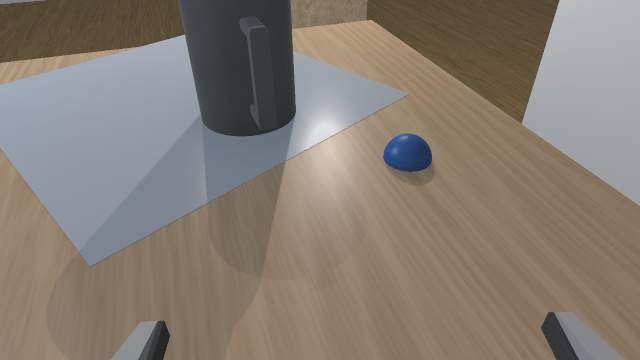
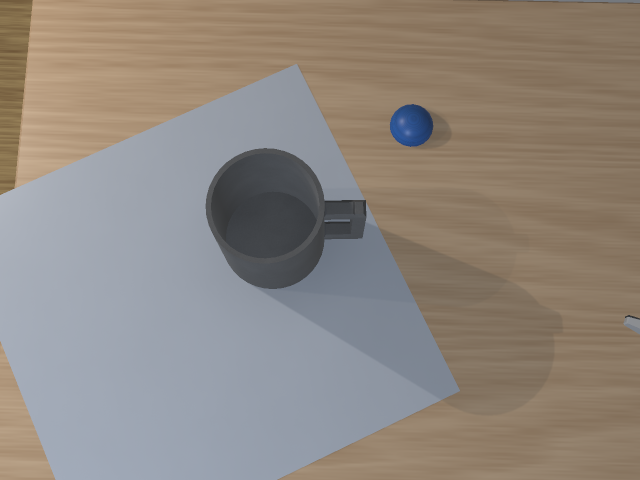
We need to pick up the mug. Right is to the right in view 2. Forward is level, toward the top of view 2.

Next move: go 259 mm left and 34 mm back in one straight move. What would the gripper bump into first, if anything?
The mug
